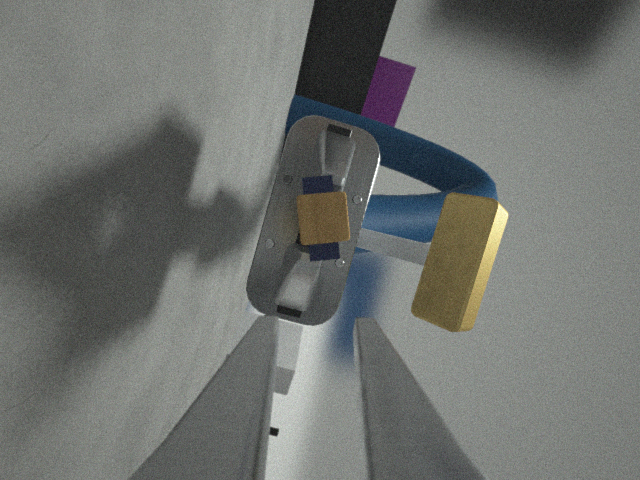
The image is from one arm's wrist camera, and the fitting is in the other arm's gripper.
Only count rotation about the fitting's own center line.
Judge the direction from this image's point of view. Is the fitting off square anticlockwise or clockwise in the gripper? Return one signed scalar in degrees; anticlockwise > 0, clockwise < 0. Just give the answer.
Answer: +21.3

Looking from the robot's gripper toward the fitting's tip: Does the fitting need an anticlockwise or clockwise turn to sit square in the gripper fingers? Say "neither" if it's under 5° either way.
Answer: anticlockwise
